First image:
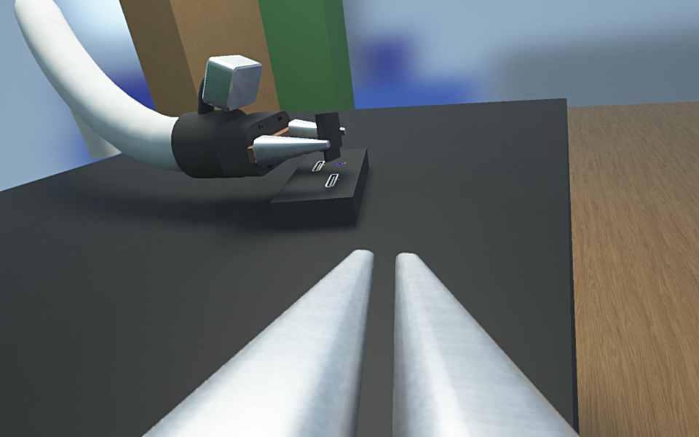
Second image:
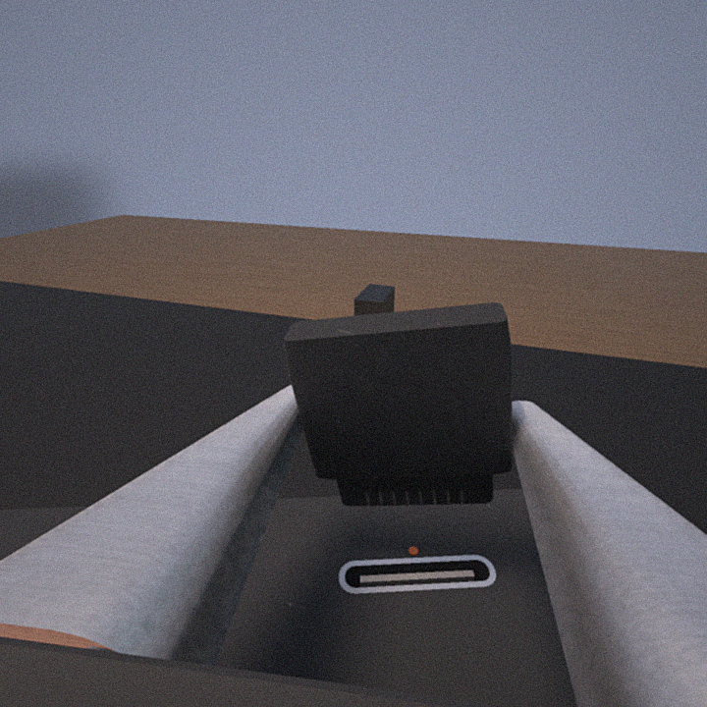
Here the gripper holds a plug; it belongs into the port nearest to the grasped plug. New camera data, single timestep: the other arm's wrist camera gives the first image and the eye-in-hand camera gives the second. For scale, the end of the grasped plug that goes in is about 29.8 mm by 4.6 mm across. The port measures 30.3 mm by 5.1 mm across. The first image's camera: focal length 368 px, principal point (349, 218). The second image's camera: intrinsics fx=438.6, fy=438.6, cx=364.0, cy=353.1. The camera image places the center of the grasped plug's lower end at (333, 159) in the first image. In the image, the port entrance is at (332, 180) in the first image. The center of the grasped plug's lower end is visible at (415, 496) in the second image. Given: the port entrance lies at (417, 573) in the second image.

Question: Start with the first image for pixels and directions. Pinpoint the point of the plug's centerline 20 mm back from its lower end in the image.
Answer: (329, 135)
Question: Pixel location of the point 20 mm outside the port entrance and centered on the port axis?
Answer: (328, 157)
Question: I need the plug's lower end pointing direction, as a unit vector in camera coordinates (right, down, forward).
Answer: [0.12, 0.96, 0.27]
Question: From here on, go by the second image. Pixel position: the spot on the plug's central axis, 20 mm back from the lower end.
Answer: (404, 414)
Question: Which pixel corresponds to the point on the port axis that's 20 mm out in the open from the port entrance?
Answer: (424, 501)
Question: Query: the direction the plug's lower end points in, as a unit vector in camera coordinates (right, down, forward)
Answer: [0.15, 0.88, 0.46]
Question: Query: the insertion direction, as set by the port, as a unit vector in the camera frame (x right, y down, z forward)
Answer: [-0.01, 0.90, 0.44]
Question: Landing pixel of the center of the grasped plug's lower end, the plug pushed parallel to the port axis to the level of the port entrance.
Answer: (410, 559)
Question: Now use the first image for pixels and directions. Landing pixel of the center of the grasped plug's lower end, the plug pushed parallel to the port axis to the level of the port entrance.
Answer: (336, 179)
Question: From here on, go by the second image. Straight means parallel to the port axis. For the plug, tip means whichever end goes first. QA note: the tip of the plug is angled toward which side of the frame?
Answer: Right
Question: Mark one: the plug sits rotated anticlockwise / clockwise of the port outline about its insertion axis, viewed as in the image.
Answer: clockwise
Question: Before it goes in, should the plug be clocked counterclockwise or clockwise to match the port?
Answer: counterclockwise
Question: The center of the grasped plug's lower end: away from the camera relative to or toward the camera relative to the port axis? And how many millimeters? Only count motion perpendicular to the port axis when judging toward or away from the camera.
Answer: away, 3.2 mm
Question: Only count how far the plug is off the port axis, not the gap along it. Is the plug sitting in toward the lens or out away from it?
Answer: out
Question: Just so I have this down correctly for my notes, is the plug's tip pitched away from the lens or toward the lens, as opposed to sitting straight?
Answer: Away
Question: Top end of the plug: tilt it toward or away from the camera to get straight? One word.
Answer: away
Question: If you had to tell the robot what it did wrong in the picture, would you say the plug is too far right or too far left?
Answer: I'd say it's too far left.
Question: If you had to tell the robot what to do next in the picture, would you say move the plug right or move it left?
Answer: I'd say move it right.
